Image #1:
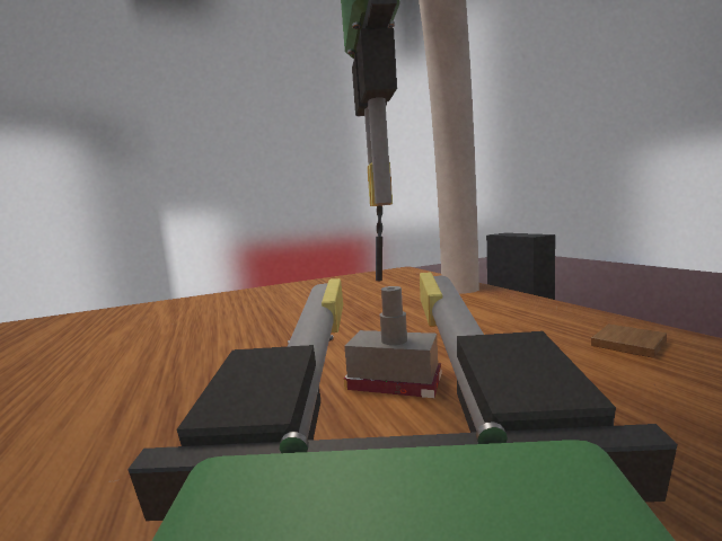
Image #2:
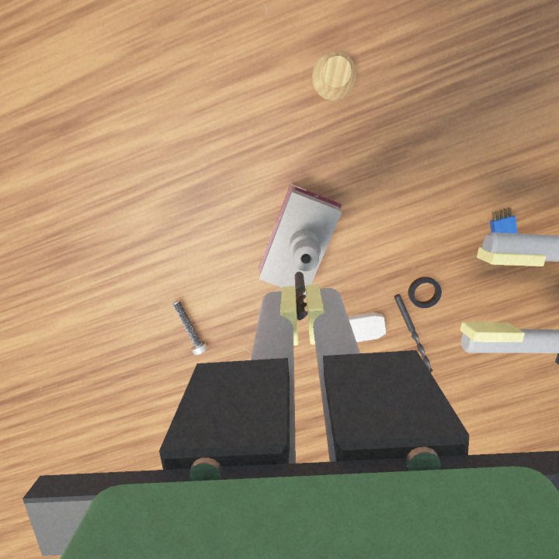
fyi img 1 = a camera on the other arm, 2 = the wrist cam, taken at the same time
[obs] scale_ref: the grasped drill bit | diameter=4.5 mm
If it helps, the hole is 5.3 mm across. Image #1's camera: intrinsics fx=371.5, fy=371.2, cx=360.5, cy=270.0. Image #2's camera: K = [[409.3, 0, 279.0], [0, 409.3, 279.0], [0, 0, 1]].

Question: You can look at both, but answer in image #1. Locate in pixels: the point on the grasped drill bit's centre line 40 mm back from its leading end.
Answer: (379, 220)

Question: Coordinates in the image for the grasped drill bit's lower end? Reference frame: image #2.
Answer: (299, 275)

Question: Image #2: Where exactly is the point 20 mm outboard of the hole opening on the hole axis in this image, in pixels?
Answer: (307, 269)

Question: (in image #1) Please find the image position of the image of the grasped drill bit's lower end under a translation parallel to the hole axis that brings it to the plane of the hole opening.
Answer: (379, 288)

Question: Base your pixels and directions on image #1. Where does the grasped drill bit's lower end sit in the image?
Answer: (378, 280)

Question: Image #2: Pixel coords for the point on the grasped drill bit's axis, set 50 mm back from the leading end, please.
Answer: (301, 302)

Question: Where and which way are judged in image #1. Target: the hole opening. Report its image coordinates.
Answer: (391, 288)

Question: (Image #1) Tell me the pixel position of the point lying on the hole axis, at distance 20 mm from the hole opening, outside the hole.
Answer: (389, 258)

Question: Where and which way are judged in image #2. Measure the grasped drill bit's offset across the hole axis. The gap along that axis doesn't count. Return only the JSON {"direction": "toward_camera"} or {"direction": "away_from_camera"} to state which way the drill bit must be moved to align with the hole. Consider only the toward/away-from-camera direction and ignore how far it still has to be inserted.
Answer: {"direction": "toward_camera"}

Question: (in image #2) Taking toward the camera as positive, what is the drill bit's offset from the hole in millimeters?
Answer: -7.1 mm

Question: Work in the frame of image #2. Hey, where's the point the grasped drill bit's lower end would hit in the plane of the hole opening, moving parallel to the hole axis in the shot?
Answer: (298, 272)

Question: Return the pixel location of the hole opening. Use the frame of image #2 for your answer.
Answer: (306, 259)

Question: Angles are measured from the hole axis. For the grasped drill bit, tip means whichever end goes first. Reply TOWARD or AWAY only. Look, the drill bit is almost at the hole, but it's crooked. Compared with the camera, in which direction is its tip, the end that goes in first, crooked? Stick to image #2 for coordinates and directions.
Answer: AWAY

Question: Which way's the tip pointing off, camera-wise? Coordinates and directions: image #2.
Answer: Away from the camera.

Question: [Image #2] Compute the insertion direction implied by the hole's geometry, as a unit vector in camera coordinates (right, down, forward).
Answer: [0.03, -0.30, 0.95]

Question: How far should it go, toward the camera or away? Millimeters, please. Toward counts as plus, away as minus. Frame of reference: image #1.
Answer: +3.0 mm

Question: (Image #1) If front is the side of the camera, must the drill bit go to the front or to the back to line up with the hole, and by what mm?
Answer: To the front, 3.0 mm.
